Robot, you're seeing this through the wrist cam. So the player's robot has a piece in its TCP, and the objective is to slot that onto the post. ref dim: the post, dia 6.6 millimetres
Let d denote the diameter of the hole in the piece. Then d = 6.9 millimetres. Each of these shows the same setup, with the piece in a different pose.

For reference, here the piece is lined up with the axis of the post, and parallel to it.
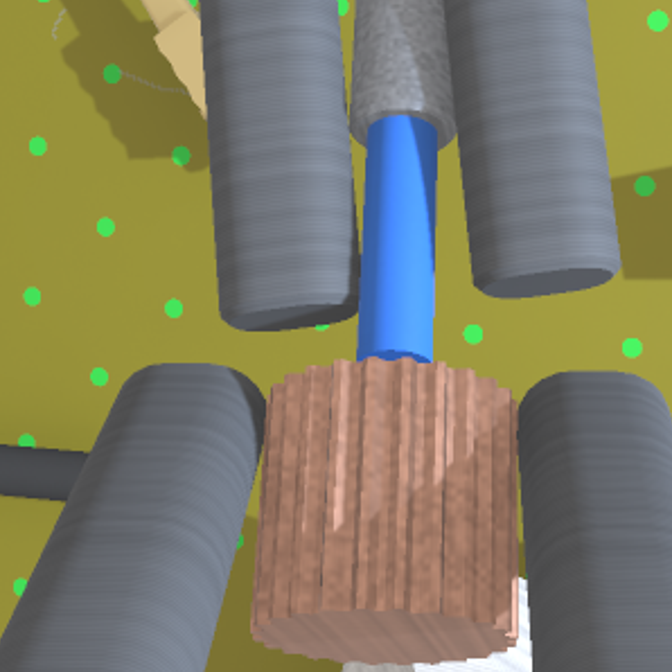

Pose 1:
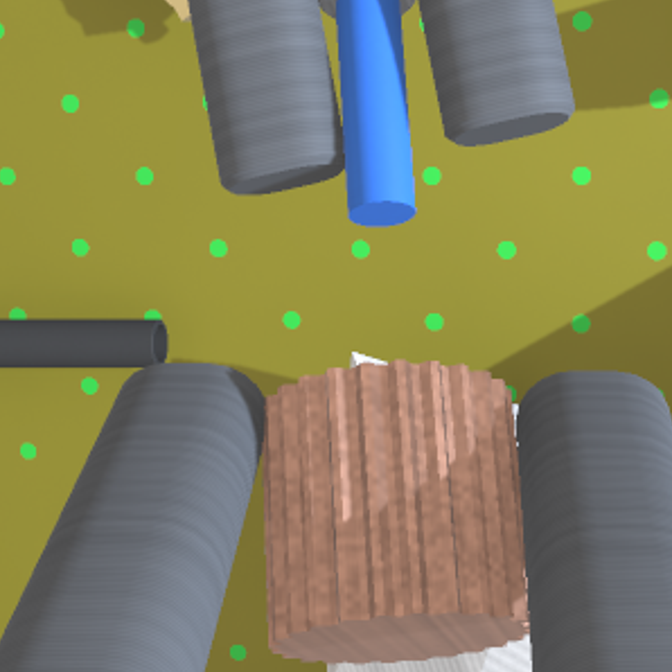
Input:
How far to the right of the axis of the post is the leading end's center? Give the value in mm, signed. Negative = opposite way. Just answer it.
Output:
-1
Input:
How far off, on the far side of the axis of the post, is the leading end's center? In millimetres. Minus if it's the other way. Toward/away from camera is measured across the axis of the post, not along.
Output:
-12
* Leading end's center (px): (386, 405)
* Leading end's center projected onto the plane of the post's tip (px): (370, 166)
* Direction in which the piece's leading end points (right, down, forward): [-0.08, -0.92, 0.37]

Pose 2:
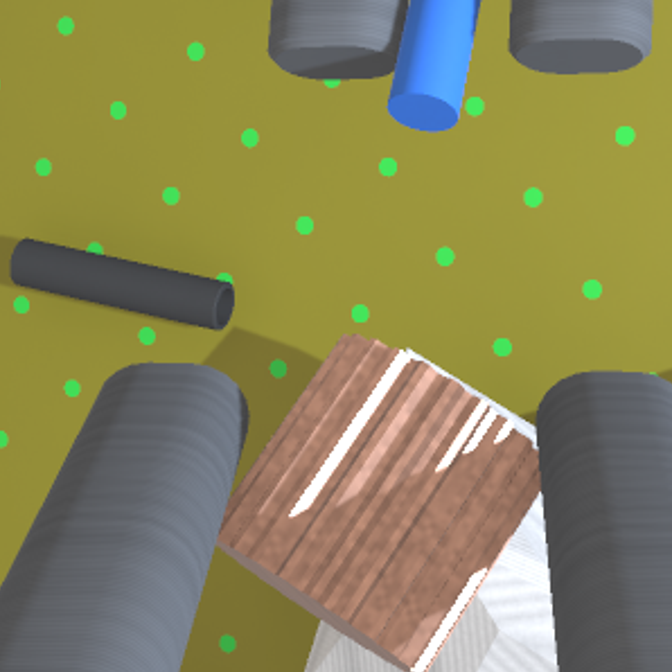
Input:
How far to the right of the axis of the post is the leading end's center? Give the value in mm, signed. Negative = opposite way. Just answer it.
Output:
+7
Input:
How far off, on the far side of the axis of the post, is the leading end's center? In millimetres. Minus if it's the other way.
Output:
+2
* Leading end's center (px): (444, 407)
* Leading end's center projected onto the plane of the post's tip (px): (493, 135)
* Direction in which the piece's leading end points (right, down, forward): [0.54, -0.80, 0.25]

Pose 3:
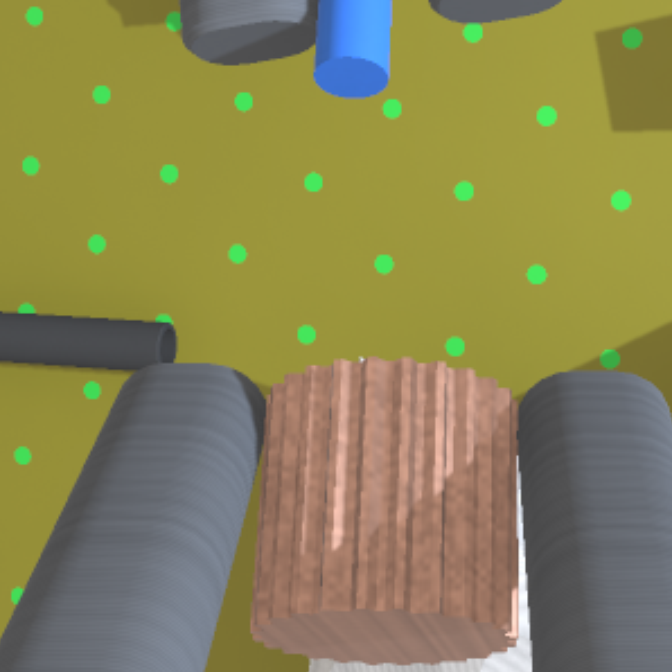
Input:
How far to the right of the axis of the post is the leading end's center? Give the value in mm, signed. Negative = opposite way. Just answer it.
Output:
+5
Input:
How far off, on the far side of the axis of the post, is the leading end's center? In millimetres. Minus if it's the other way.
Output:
+8
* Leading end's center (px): (392, 405)
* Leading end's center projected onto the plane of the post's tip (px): (402, 126)
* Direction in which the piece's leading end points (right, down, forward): [0.02, -0.91, 0.40]

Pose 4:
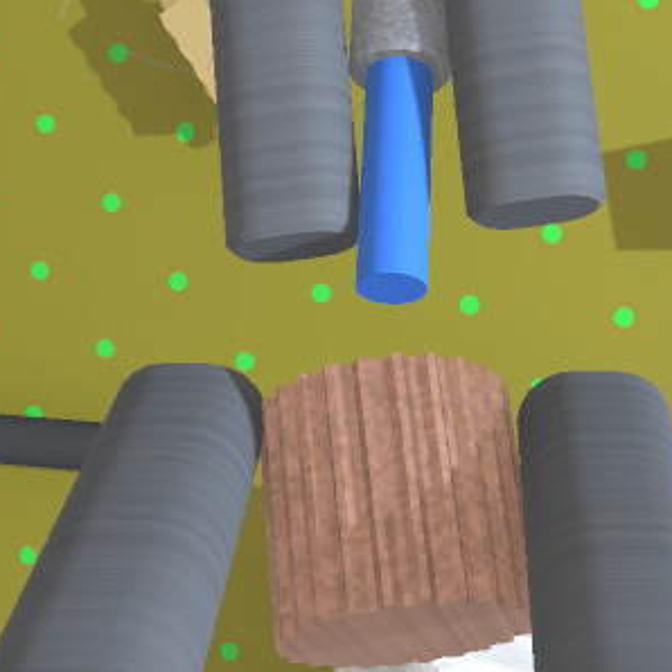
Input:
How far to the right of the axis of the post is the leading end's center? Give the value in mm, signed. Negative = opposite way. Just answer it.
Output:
0
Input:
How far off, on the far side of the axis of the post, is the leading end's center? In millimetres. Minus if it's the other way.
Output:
-3
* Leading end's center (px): (383, 404)
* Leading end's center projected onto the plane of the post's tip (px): (388, 271)
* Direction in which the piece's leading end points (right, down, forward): [-0.12, -0.90, 0.41]

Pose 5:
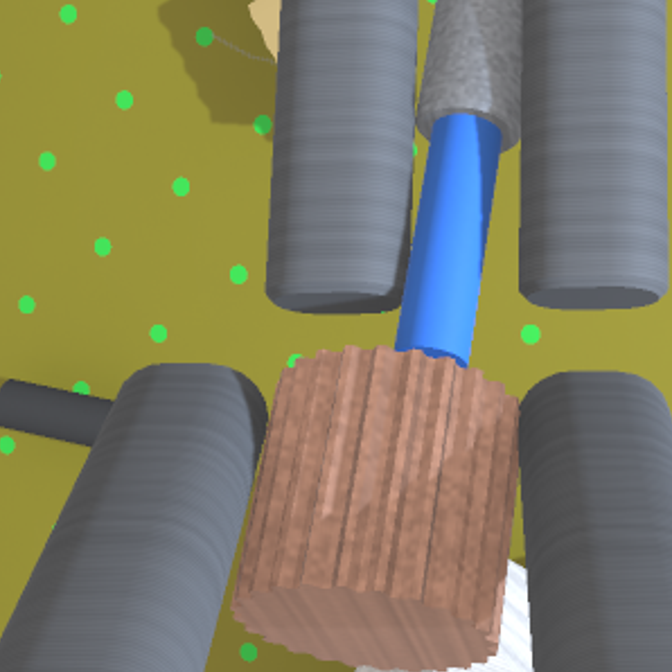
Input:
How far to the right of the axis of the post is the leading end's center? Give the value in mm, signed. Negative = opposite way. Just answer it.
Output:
-2
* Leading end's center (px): (400, 405)
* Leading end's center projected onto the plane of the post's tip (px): (408, 358)
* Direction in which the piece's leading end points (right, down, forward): [0.13, -0.87, 0.48]

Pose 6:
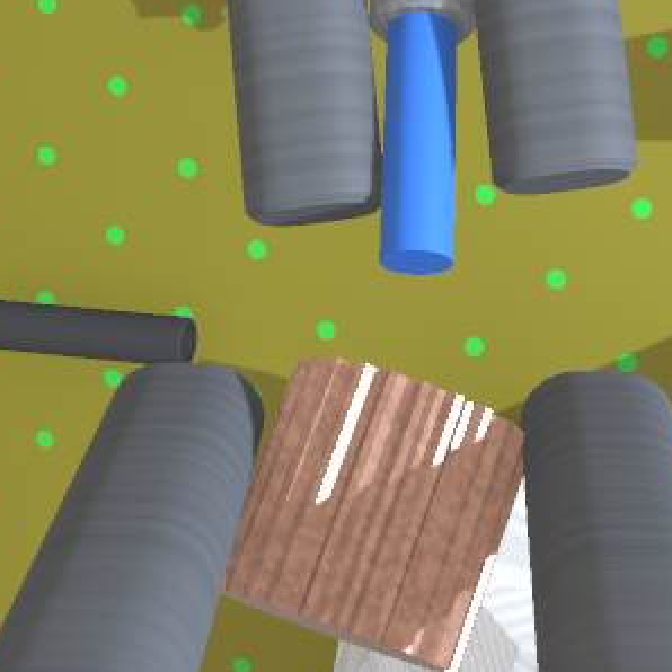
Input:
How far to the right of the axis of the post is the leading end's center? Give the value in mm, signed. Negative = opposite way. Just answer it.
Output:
0
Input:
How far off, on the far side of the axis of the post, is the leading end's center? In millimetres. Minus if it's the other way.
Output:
-2
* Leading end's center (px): (414, 406)
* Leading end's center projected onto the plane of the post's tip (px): (418, 257)
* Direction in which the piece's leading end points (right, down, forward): [0.32, -0.91, 0.25]
